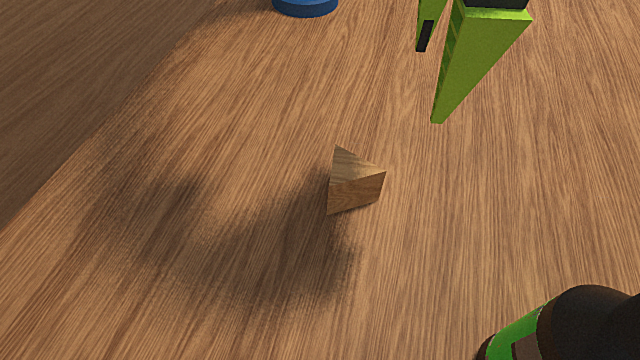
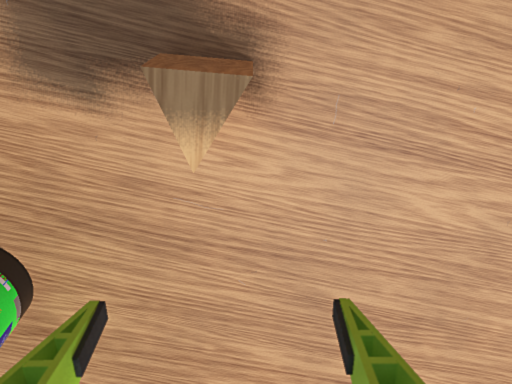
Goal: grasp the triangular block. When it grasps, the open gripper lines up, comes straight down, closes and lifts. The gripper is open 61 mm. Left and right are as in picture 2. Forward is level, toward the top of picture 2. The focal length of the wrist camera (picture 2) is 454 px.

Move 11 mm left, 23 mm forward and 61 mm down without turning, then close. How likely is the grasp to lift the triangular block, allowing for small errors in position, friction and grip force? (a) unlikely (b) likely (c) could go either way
a
